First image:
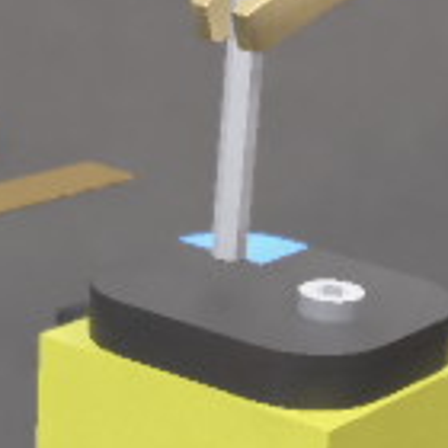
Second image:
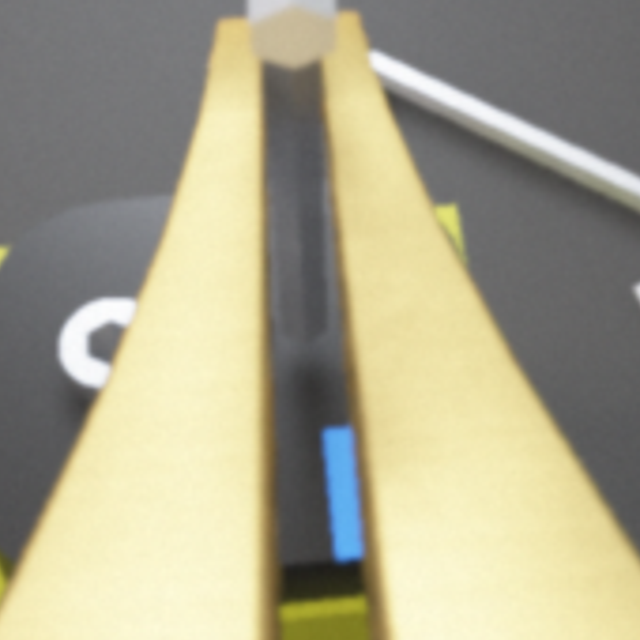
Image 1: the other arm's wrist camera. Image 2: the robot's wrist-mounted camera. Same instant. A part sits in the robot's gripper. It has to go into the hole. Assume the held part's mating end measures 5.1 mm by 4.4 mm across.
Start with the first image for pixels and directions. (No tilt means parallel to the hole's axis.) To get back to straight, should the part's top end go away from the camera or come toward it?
Toward
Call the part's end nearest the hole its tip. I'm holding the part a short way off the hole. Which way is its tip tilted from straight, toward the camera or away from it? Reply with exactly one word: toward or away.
toward
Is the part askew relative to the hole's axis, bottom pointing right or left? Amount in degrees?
1° left
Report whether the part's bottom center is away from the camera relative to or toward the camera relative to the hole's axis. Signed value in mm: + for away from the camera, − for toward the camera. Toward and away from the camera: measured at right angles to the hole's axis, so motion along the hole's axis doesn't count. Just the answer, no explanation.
+10.6
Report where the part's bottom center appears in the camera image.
(228, 258)
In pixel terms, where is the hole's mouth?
(331, 290)
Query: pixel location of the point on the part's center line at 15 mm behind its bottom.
(236, 157)
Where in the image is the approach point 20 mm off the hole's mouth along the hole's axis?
(342, 153)
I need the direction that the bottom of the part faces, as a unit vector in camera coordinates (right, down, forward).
[-0.10, 0.94, 0.31]
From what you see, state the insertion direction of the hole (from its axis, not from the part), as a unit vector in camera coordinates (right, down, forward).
[-0.08, 0.93, 0.35]
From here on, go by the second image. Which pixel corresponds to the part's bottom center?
(304, 322)
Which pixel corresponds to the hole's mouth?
(109, 342)
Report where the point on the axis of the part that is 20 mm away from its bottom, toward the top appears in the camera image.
(298, 202)
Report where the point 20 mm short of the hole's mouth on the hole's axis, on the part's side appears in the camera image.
(82, 216)
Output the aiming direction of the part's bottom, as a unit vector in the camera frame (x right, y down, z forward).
[0.01, 0.69, 0.72]
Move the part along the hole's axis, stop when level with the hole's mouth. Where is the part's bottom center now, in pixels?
(304, 323)
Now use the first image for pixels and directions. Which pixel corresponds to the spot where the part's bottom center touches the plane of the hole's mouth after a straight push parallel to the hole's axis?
(228, 259)
